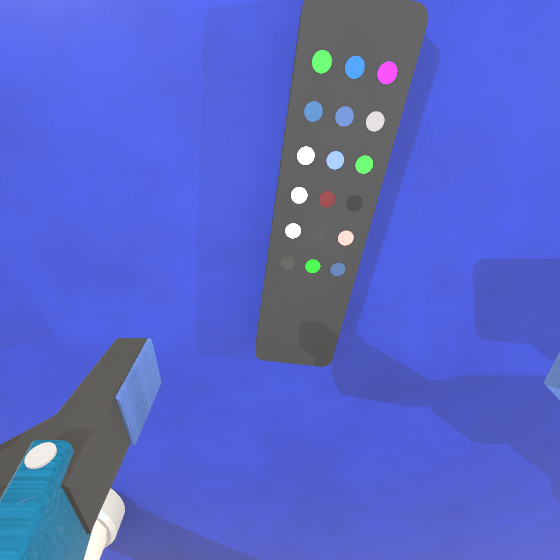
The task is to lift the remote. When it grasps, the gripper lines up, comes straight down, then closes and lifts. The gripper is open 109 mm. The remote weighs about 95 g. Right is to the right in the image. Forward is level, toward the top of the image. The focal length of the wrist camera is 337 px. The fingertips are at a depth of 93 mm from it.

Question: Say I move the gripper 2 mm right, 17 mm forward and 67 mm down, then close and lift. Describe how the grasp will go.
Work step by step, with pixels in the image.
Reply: Open fingertips: (204, 221) and (460, 221)
Their height above the table: 22 mm
Way in: clear.
Between the pads: nothing. They close 4 mm short of it.
Answer: The fingers miss it, and close on air.
